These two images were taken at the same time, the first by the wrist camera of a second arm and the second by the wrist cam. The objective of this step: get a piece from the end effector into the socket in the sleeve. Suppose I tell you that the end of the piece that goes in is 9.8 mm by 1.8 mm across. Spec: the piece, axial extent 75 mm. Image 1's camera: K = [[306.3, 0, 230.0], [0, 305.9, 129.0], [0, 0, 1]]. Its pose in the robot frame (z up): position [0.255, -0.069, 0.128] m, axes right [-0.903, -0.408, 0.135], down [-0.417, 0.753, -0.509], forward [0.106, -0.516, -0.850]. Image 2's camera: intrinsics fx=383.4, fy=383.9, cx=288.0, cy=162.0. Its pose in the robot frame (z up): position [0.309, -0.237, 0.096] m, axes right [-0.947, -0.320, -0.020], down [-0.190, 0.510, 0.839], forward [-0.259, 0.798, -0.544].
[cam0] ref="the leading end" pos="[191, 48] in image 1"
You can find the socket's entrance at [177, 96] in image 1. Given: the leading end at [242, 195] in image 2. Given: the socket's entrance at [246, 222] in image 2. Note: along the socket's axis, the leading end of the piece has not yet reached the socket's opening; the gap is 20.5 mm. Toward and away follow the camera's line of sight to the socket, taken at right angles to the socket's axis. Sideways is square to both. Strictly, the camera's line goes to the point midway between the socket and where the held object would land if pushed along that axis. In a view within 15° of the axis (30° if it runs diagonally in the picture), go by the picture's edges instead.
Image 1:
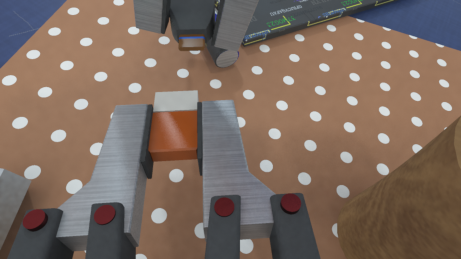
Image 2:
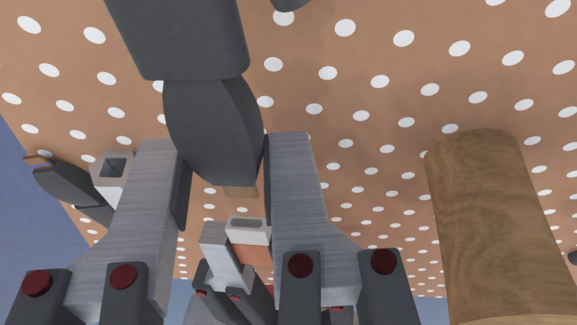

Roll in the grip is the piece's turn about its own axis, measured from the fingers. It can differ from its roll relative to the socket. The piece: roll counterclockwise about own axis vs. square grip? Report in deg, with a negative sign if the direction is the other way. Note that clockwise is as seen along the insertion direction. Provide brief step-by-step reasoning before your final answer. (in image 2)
Across its leading end, its midline runs from [227, 194] to [258, 196]
Square in the fingers, that would run from [226, 197] to [258, 193]
So it's rolled about 12° clockwise
Answer: -12
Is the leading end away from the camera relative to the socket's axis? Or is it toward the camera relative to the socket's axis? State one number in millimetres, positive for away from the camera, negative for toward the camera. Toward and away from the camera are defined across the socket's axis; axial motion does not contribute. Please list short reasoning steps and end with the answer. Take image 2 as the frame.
Image 2: leading end at [242, 195], socket at [246, 222]
Image 1: leading end at [191, 48], socket at [177, 96]
Let g be the gap along the axis, d the offset away from image 2's camera, and s the offset to the right in image 2
s ≈ 2.0 mm
In image 2 it looks 7.3 mm out along the axis: 0.59 g + 0.8 d - 0.01 s = 7.3
In image 1 it looks 17.7 mm out along the axis: 0.7 g - 0.67 d - 0.26 s = 17.7
Solving: g = 20.4 mm, d = -5.9 mm
Answer: -5.9
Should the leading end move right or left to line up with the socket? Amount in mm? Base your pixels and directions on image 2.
Left, 2.0 mm
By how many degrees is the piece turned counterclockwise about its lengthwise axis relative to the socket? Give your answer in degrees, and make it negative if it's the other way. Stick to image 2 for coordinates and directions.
+1
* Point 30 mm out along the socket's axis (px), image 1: [180, 43]
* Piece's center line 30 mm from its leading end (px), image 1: [192, 6]
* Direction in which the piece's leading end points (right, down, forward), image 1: [0.06, 0.77, -0.64]
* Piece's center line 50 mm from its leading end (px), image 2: [180, 29]
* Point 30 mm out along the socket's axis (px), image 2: [221, 161]
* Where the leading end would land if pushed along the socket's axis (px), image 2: [257, 234]
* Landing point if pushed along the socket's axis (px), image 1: [190, 86]
